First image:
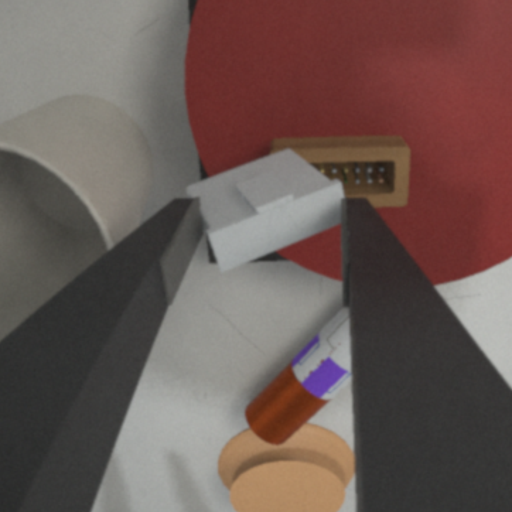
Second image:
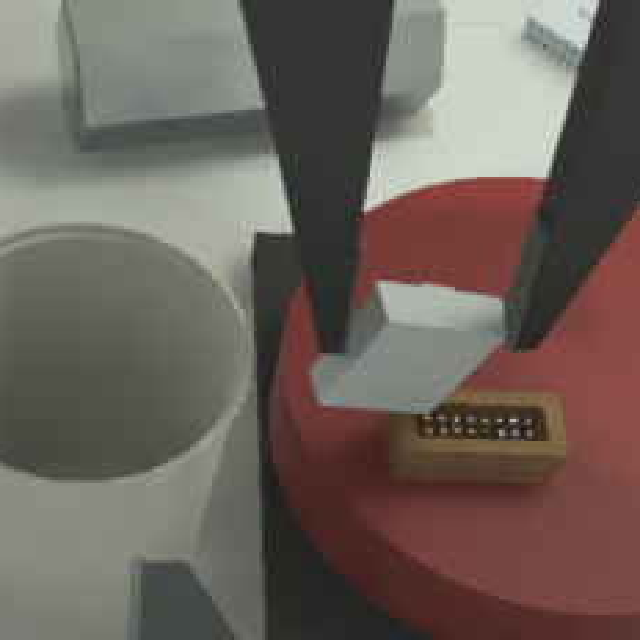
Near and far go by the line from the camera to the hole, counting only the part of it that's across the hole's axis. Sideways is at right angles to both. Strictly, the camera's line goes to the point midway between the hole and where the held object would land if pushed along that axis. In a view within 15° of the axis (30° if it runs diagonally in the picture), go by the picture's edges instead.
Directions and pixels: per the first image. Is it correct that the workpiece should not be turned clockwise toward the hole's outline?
No

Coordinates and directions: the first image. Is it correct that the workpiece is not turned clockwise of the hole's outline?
Yes

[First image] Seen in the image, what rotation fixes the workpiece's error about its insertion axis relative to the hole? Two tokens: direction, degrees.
clockwise 12

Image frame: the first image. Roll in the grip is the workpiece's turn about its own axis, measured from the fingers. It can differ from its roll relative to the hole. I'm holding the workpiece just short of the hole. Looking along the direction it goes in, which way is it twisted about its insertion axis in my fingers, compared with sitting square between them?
Counterclockwise

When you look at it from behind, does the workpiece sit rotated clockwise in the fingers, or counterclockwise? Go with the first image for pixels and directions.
counterclockwise

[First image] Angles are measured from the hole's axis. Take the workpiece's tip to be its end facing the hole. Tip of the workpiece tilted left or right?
Left

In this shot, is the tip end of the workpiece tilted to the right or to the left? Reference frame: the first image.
It's tilted to the left.

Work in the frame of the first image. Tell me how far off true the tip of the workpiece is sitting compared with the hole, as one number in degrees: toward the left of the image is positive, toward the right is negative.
20°

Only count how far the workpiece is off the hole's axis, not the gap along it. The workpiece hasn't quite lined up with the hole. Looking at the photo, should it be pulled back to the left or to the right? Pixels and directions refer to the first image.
It should be pulled back to the right.

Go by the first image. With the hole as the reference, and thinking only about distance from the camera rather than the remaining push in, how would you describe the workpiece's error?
Closer to the camera than the target
